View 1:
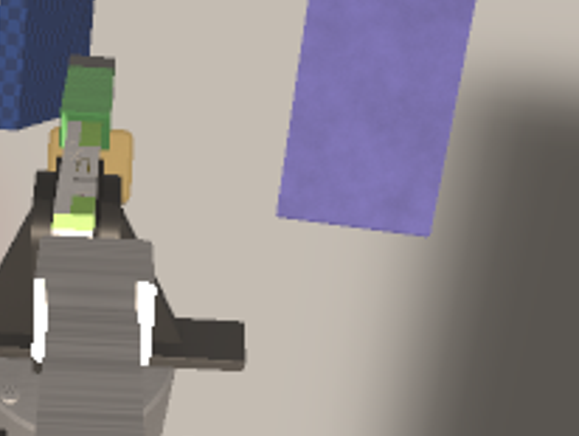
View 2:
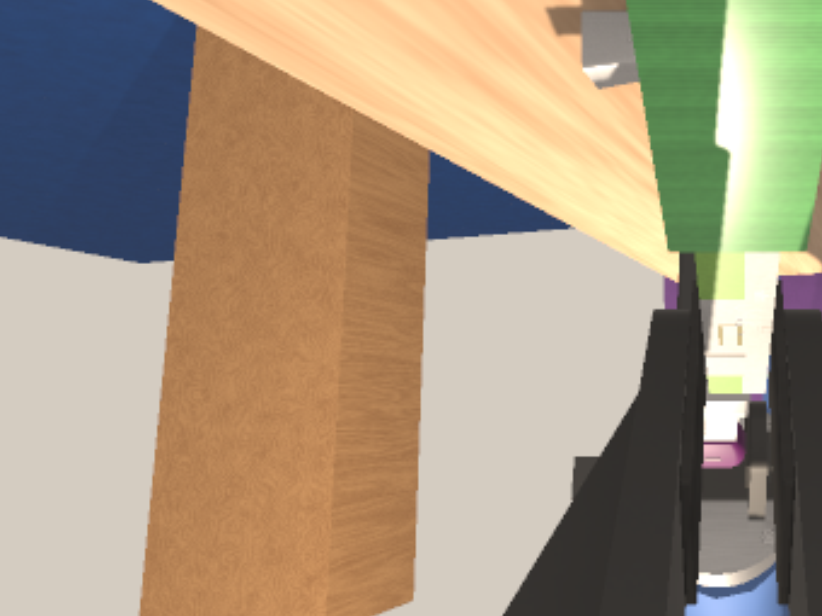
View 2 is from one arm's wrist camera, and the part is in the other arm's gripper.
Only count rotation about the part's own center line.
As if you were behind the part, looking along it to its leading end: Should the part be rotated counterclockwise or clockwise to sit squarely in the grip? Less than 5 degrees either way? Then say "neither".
neither
